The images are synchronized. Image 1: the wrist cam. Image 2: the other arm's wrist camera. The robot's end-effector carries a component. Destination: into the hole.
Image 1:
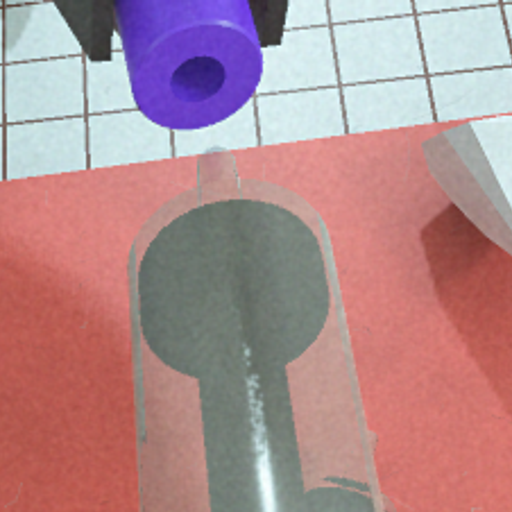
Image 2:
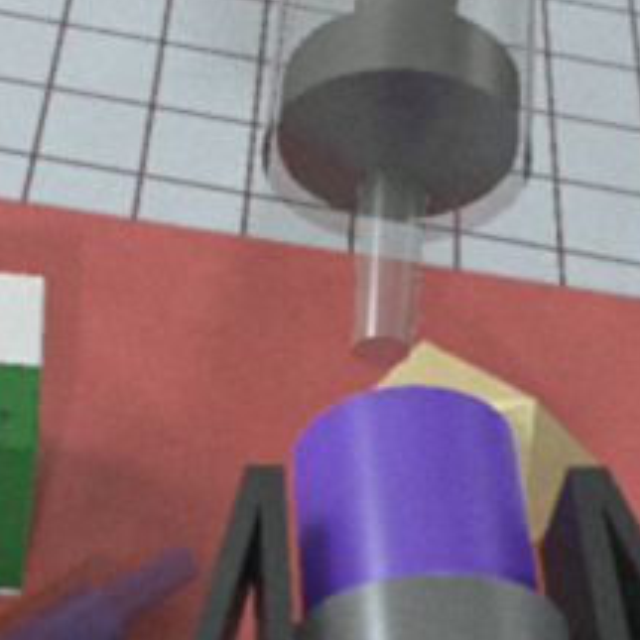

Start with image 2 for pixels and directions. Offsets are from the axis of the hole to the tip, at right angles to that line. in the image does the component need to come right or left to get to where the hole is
right
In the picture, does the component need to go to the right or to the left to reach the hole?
It needs to go to the right.
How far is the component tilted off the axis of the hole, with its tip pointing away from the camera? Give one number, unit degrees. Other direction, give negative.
+8
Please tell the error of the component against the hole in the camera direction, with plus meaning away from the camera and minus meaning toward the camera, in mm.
+2.1 mm
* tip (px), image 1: [215, 163]
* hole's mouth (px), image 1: [197, 79]
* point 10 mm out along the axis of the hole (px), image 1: [212, 137]
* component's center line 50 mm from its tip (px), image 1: [253, 468]
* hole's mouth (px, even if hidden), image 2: [402, 452]
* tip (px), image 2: [381, 351]
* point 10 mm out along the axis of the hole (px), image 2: [391, 352]
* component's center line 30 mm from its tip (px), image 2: [401, 66]
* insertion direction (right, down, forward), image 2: [0.01, 0.82, -0.57]
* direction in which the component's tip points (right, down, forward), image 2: [-0.11, 0.89, -0.43]
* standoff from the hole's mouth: 1.20 cm
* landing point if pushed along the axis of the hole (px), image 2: [394, 470]
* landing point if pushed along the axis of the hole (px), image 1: [198, 94]
